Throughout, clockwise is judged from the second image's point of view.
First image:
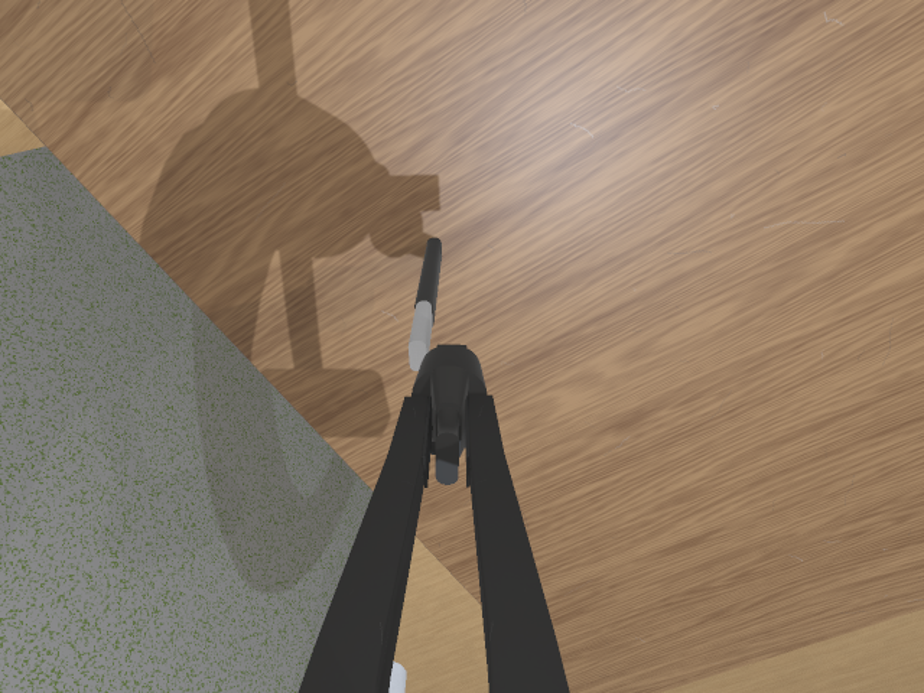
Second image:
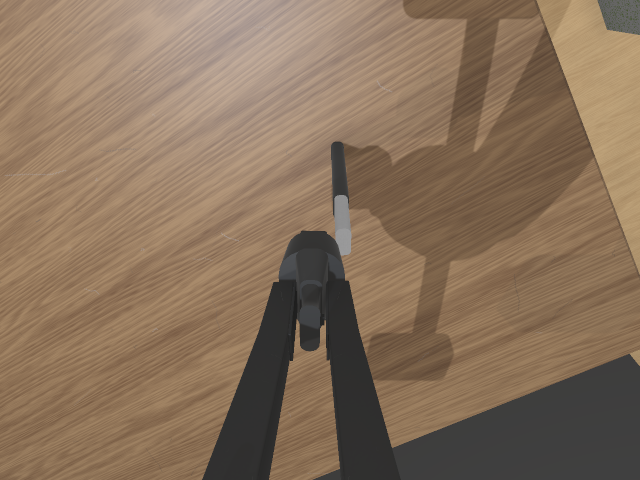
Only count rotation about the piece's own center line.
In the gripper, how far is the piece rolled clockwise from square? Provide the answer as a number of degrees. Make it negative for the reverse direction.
2
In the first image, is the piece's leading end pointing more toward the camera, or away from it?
away
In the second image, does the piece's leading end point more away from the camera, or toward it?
away
